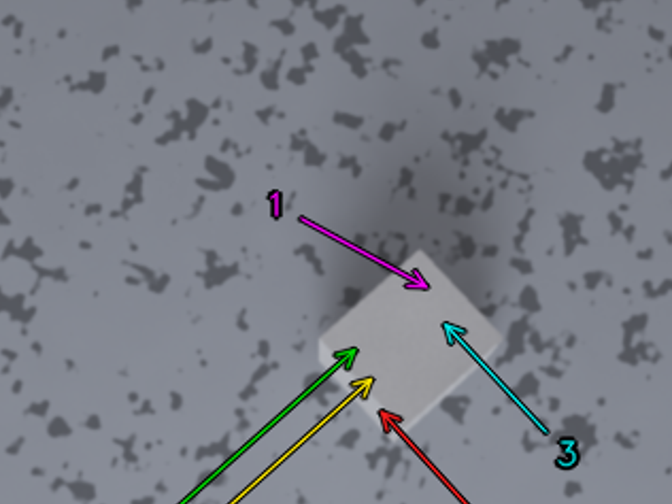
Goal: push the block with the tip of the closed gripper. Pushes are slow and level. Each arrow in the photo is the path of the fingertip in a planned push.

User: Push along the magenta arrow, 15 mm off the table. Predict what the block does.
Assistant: It slides, and turns clockwise by about 35° (seen from above).
